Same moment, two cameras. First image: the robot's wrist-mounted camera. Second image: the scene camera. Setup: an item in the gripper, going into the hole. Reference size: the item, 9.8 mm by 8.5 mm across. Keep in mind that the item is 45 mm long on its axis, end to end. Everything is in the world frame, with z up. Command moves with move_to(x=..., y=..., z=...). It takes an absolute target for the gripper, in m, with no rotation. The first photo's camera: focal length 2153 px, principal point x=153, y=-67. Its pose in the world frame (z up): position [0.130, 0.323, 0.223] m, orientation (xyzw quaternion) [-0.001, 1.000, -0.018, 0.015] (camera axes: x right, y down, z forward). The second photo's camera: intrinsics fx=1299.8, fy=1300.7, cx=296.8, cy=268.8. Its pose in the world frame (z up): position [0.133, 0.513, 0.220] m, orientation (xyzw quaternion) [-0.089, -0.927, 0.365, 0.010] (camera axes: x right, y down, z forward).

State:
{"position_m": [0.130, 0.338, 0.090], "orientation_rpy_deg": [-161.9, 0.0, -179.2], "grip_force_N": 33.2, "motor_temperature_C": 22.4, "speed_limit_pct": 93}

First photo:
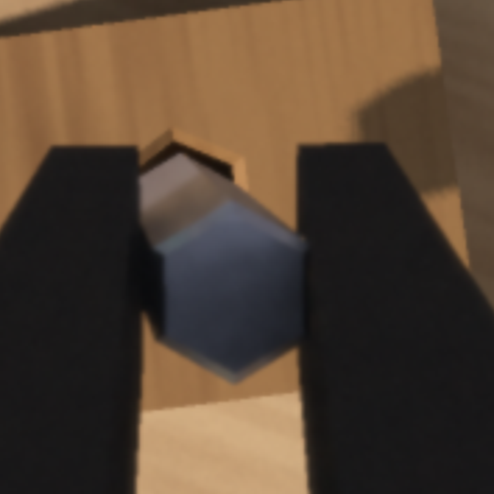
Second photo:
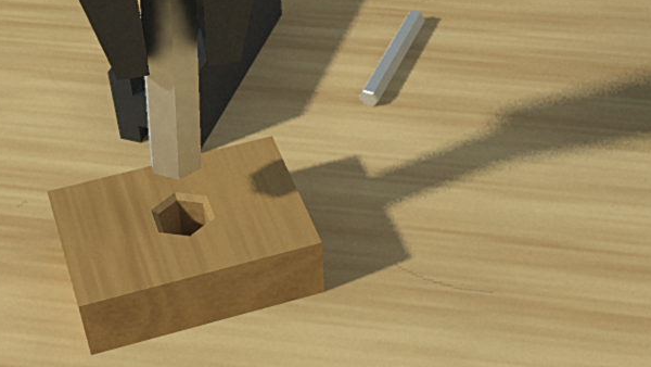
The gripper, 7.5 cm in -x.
move_to(x=0.055, y=0.338, z=0.090)
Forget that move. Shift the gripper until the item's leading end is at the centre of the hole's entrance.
move_to(x=0.130, y=0.338, z=0.077)
